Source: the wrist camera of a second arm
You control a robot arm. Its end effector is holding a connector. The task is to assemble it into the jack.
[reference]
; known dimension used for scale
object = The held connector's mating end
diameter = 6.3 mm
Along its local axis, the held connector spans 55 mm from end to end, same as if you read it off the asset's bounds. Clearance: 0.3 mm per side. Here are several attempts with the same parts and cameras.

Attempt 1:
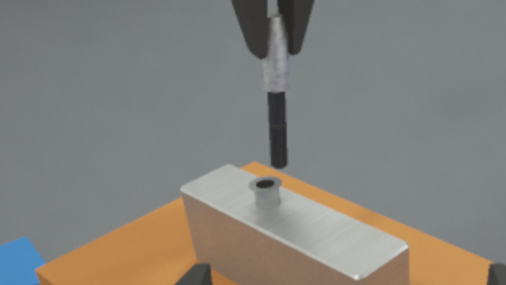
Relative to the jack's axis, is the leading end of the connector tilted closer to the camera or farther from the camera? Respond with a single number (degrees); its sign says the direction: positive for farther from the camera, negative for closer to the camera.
-3
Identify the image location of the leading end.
(279, 166)
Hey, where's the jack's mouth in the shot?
(265, 183)
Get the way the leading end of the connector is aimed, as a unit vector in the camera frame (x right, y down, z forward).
[-0.01, 0.86, 0.52]

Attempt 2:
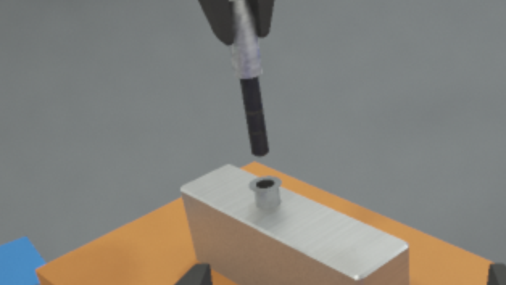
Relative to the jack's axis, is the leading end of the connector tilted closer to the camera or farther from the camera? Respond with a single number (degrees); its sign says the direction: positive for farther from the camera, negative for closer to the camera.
0
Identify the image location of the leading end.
(260, 154)
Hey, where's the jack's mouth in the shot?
(265, 183)
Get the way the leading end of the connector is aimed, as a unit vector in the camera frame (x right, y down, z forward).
[0.07, 0.82, 0.57]

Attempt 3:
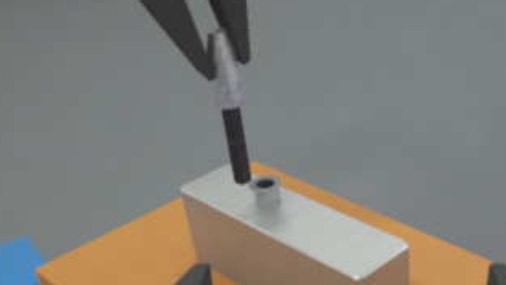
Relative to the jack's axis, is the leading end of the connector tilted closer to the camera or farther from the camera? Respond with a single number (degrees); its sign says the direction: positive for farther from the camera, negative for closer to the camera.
0
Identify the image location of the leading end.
(243, 181)
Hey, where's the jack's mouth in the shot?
(265, 183)
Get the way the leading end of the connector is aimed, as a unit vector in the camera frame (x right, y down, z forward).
[0.07, 0.82, 0.57]

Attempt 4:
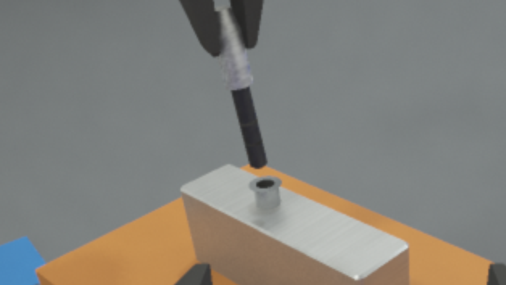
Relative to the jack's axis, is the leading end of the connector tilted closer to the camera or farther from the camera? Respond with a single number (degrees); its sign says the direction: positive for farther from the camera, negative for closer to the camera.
-2
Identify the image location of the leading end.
(259, 166)
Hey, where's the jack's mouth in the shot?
(265, 183)
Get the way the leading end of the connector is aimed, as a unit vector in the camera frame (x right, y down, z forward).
[0.15, 0.83, 0.54]

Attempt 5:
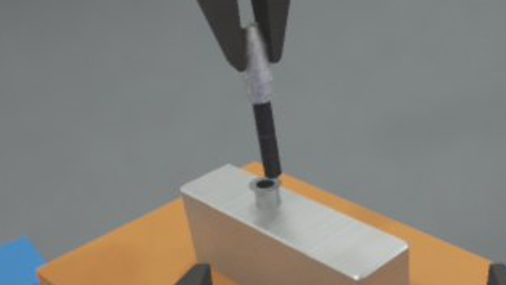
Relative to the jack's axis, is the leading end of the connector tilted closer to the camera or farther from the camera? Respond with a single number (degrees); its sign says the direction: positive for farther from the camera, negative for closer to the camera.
0
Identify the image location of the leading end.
(273, 176)
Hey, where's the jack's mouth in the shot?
(265, 183)
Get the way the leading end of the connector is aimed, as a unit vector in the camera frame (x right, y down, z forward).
[0.08, 0.81, 0.57]

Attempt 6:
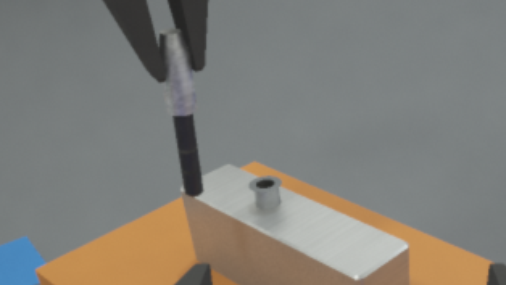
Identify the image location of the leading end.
(194, 193)
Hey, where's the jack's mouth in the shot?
(265, 183)
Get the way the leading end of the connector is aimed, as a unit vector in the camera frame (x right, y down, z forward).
[0.01, 0.83, 0.56]

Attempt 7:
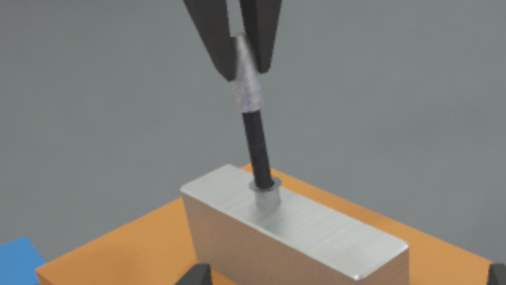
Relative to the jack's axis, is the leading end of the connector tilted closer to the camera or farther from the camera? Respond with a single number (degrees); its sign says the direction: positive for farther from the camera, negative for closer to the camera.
-4
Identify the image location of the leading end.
(264, 186)
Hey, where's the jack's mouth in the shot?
(265, 183)
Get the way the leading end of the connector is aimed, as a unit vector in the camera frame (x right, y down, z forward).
[0.10, 0.85, 0.52]

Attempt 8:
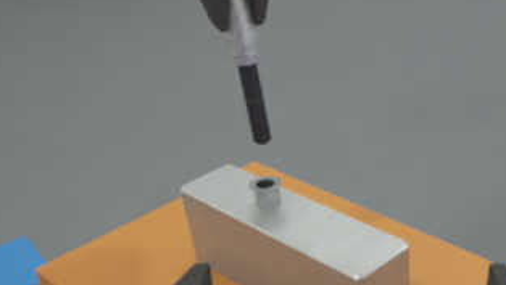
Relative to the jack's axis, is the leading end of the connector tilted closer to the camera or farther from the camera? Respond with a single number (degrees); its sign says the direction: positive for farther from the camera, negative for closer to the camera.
1
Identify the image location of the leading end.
(263, 141)
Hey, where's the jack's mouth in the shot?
(265, 183)
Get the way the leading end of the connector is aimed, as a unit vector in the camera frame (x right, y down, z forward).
[0.12, 0.80, 0.58]
